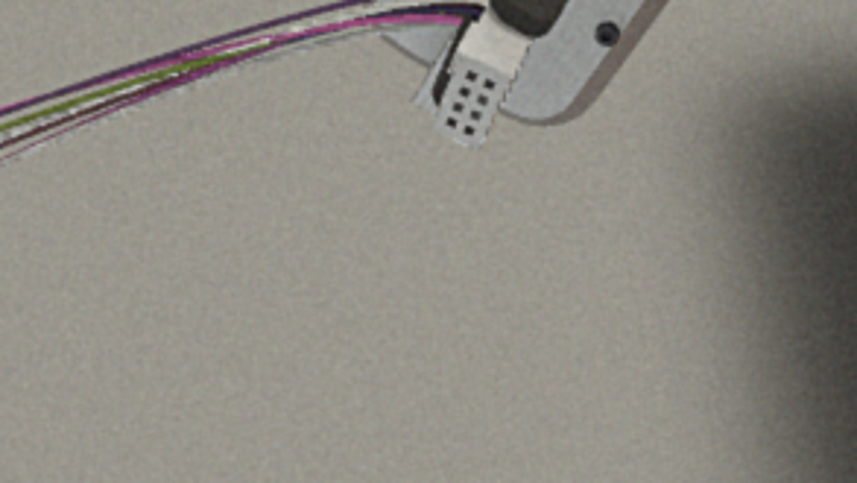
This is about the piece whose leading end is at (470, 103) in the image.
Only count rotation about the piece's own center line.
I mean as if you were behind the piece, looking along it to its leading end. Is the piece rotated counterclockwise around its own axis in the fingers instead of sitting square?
no
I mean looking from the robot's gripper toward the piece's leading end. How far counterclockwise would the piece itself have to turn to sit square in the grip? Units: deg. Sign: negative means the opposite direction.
9
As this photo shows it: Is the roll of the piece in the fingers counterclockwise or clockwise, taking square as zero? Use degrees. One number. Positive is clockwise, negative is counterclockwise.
-9
